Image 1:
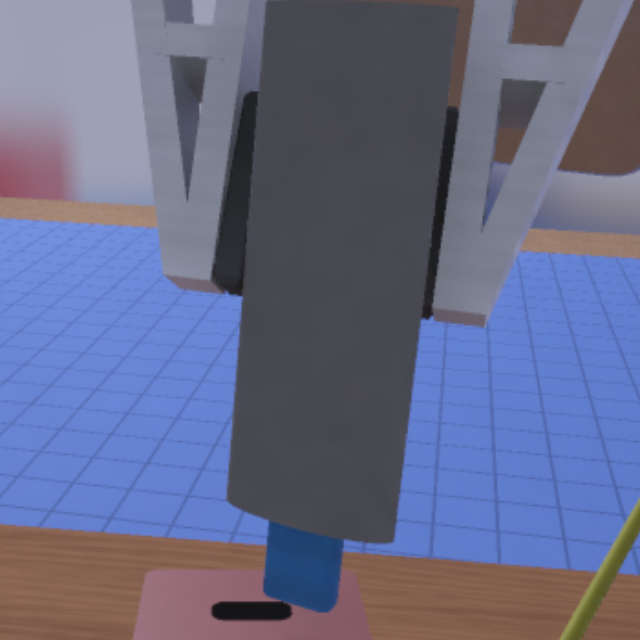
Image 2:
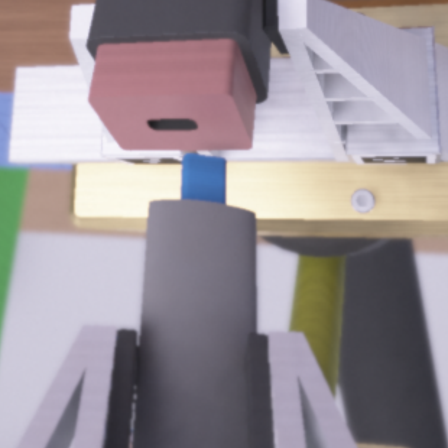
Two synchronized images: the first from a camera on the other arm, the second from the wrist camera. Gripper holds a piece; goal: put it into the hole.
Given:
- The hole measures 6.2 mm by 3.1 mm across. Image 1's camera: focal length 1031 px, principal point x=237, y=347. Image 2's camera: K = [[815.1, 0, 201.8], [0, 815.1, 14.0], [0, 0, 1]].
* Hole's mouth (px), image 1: x=251, y=610
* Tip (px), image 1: x=299, y=598
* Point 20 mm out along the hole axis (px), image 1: x=252, y=358
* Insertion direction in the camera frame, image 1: [0.00, 0.97, 0.23]
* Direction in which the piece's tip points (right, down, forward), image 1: [-0.08, 0.97, 0.23]
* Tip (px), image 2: x=204, y=159
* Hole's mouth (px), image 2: x=172, y=124
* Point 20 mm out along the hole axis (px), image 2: x=149, y=292
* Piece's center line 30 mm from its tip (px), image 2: x=196, y=435
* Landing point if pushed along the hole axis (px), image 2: x=206, y=137
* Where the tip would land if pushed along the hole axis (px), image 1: x=298, y=633
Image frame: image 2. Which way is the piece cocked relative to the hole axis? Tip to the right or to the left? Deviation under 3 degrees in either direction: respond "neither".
Left
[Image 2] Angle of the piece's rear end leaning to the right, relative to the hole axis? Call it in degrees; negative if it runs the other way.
4
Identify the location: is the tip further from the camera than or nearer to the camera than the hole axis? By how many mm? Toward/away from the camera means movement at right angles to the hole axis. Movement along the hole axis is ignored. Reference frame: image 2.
Further, 2 mm
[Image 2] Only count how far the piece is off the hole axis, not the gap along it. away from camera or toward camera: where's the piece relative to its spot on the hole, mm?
away from camera, 2 mm
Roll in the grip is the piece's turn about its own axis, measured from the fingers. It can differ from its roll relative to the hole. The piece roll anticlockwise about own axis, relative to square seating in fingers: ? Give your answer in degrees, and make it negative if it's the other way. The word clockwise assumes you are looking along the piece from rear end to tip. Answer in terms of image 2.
-12
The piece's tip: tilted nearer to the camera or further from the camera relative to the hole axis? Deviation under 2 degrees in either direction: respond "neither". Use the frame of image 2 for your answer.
neither
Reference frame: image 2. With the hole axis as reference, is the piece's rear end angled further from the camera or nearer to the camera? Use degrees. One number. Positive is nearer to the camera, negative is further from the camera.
1
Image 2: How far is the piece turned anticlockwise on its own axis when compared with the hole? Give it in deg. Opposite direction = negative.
-27
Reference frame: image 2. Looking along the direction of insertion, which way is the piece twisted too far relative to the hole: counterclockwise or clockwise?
clockwise
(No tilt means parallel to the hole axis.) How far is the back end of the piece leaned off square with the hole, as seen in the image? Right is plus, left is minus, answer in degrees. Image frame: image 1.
4°
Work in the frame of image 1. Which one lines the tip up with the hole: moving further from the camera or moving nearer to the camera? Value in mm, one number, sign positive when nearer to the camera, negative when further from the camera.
-3
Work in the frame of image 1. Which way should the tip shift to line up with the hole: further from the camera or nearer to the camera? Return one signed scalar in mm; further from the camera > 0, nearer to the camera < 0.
3
